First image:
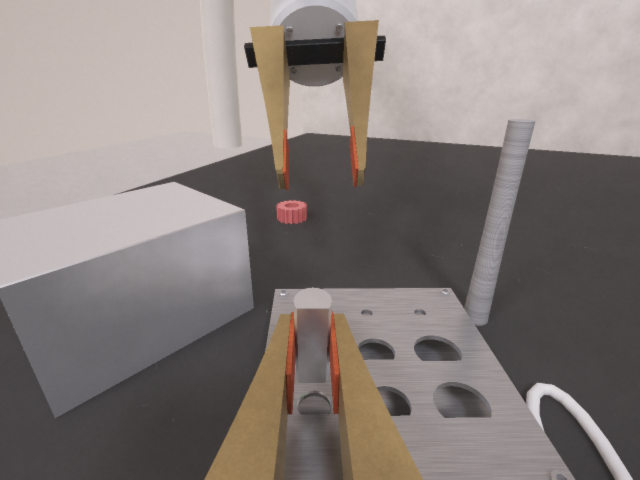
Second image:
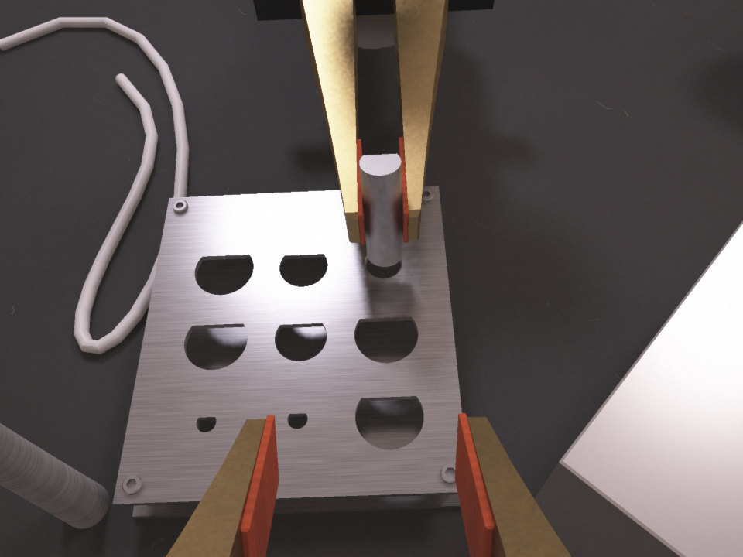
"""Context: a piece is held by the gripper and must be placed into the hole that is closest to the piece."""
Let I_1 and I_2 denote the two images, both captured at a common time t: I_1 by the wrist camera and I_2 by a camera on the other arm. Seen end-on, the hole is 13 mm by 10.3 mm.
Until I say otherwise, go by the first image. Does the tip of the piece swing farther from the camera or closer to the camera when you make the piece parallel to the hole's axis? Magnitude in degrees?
9 degrees closer
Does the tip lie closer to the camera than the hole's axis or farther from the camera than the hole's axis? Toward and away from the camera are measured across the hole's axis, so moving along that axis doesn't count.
Farther
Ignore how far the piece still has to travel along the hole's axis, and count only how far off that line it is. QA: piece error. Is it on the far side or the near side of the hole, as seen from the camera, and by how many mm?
Far side, 4.2 mm
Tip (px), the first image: (312,374)
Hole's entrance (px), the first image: (314,405)
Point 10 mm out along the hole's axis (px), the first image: (314,387)
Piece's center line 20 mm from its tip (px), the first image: (312,341)
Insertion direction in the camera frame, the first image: [0.00, 0.91, 0.42]
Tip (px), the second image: (385,253)
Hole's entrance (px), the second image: (383,262)
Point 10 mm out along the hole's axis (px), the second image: (382,247)
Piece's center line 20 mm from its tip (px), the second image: (382,211)
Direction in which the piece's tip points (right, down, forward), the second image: [0.05, 0.66, 0.75]
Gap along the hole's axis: 12.1 mm
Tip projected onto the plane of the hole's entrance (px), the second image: (386,272)
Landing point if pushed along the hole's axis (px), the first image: (312,396)
